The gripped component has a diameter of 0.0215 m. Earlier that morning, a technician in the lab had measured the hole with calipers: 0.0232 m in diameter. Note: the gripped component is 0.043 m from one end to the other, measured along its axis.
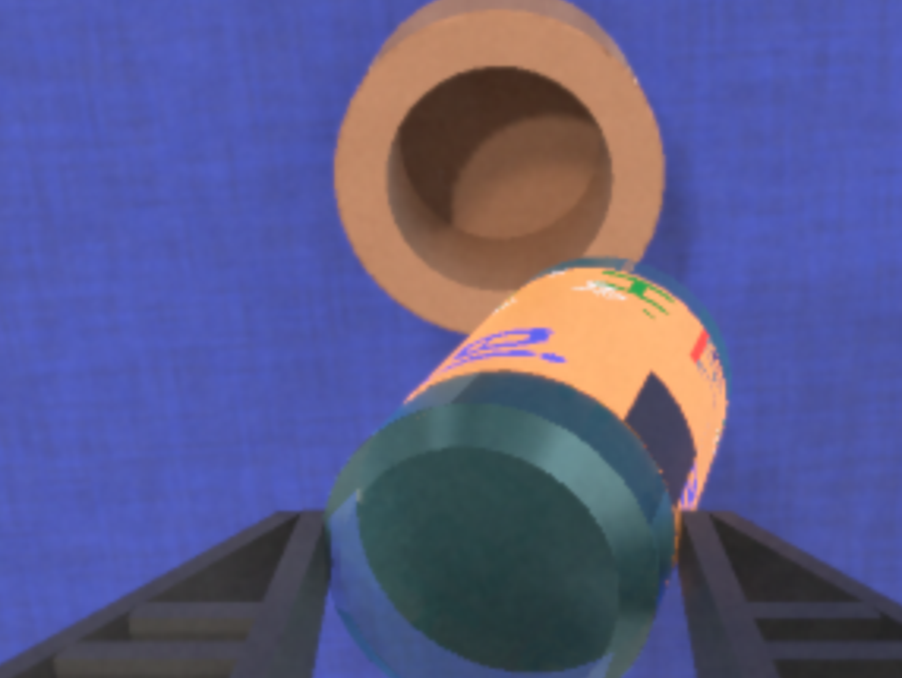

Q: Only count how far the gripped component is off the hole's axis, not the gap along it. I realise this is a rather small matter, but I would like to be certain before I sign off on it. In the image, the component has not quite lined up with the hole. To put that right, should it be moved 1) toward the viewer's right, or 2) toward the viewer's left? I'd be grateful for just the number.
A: 2
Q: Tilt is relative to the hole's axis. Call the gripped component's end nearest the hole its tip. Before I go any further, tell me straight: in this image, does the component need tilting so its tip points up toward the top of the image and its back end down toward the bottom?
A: Yes
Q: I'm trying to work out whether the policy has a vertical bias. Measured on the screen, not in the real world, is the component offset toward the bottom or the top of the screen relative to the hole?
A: Bottom
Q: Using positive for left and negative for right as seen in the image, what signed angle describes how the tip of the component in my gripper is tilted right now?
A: -15°
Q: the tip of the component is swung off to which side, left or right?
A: right
